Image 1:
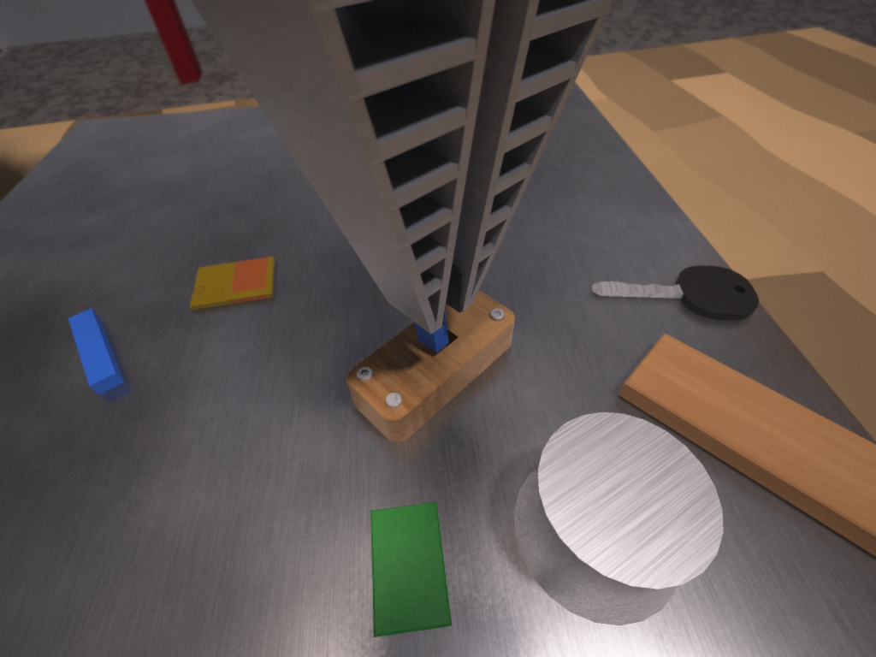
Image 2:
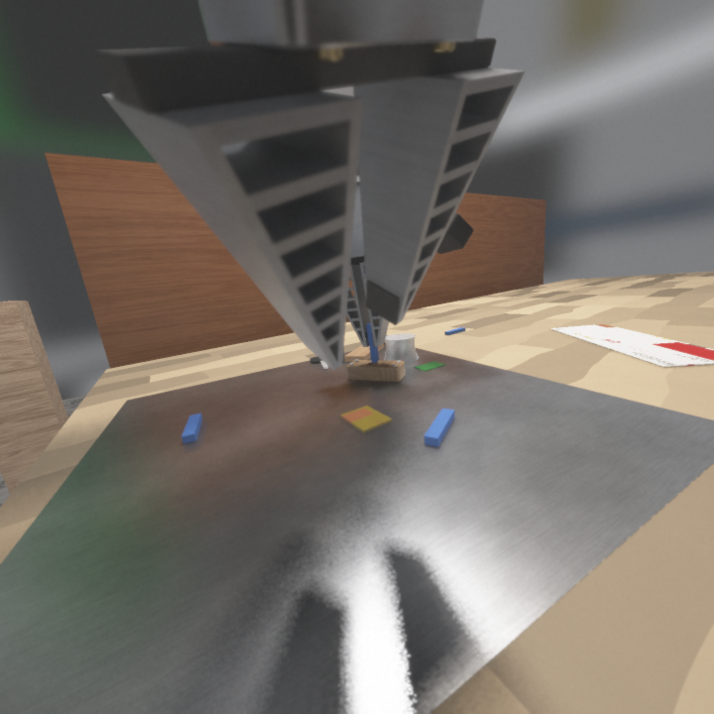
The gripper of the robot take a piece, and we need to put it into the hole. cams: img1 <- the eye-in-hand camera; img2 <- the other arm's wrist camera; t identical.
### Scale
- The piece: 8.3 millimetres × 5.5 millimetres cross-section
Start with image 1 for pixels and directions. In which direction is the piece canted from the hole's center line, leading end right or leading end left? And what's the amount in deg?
right, 4°
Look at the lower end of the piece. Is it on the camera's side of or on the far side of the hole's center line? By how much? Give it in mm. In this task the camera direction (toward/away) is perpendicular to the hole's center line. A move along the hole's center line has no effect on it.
camera's side, 4.5 mm
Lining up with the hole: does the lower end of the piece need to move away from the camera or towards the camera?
away
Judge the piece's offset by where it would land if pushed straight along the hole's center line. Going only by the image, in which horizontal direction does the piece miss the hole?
Leftward
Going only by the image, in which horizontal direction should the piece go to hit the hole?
Rightward
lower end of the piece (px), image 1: [433, 341]
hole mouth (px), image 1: [443, 335]
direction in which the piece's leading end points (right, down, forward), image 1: [0.11, 0.70, 0.70]
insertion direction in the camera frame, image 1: [0.04, 0.66, 0.75]
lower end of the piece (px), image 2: [375, 361]
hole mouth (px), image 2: [370, 363]
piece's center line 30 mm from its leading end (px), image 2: [371, 333]
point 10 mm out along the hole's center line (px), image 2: [369, 354]
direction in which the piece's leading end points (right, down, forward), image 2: [0.14, 0.94, 0.31]
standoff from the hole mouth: 2.4 mm
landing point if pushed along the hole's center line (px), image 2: [375, 363]
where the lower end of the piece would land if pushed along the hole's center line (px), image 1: [433, 346]
